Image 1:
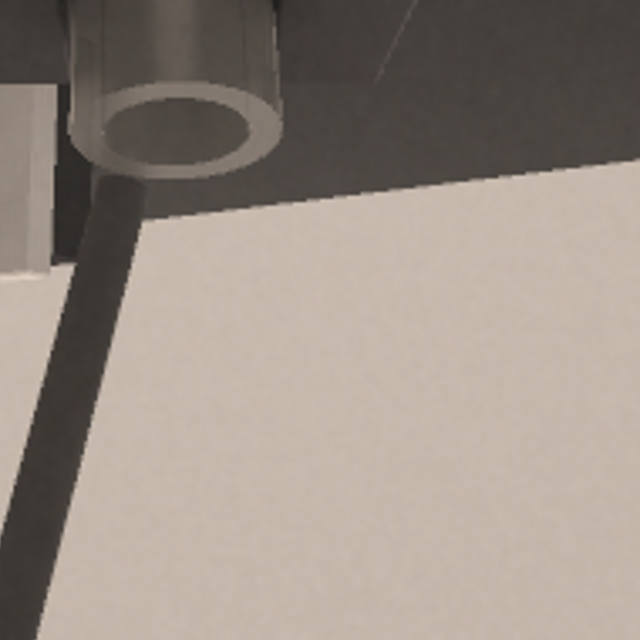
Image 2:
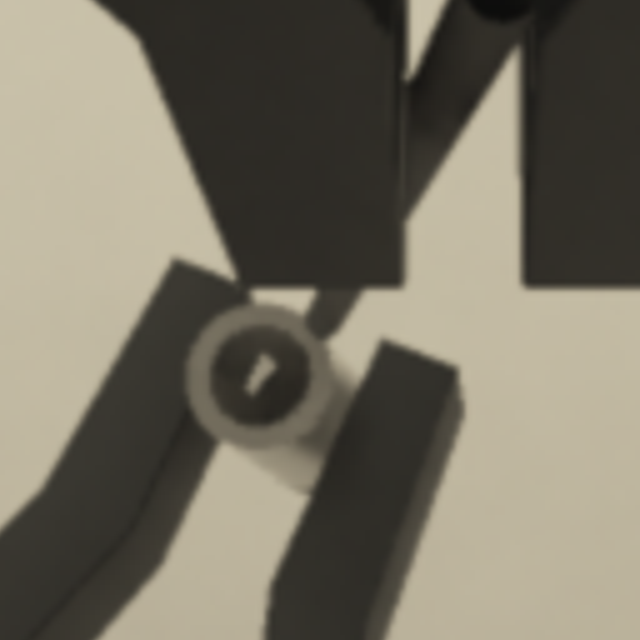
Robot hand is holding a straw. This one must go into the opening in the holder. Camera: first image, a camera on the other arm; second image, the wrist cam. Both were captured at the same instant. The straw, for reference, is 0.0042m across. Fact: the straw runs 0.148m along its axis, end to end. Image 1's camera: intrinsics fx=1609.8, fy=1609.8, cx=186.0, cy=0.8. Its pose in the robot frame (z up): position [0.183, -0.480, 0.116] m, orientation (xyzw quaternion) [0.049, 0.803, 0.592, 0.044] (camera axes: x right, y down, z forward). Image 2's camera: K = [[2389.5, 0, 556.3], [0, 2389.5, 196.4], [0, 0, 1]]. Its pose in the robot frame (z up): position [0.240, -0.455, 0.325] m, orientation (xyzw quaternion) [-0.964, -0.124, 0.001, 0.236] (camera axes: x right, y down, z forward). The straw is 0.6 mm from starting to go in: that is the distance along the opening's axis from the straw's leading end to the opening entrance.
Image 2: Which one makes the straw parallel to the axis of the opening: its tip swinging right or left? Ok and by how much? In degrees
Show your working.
Tip at [323, 320]
50 mm back along its center line: [355, 260]
If it were straight, that would be at [223, 204]
The difference has a component of 130.4 px right
At about 11.56 px/mm, that's 130.4 / 11.56 = 11.3 mm
Its rear end leans asin(11.3 / 50) = 13° that way, so its tip points left
So: 13° right
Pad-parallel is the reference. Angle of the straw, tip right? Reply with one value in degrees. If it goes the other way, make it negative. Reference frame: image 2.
-6
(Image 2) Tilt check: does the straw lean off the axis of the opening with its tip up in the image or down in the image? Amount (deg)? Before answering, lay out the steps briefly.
Tip at [323, 320]
50 mm back along its center line: [355, 260]
If it were straight, that would be at [223, 204]
The difference has a component of 53.4 px down in the image
At about 11.37 px/mm, that's 53.4 / 11.37 = 4.7 mm
Its rear end leans asin(4.7 / 50) = 5° that way, so its tip points up in the image
So: 5° up
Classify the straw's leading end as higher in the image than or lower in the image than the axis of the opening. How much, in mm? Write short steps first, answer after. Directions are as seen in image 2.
Tip at [323, 320], opening at [260, 376]
Gap along the axis ≈ 0.6 mm
Pushed straight in, it lands at [324, 321]
Its miss has a component of 53.6 px up in the image
Scale that way ≈ 9.3 px/mm
Offset = 53.6 / 9.3 = 5.8 mm
So: 5.8 mm higher
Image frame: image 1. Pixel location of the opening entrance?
[176, 133]
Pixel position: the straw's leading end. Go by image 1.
[123, 187]
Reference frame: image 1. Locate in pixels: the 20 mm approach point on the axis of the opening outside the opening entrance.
[184, 397]
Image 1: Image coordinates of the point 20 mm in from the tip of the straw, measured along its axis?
[58, 435]
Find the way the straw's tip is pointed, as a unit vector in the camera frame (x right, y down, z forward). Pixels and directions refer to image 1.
[0.21, -0.83, 0.52]
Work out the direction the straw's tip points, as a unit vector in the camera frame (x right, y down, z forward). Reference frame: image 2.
[-0.15, 0.15, 0.98]
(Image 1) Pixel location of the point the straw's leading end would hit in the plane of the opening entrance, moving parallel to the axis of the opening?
[123, 180]
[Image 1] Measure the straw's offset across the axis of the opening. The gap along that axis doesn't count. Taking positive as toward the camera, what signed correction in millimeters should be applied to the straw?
+7.9 mm
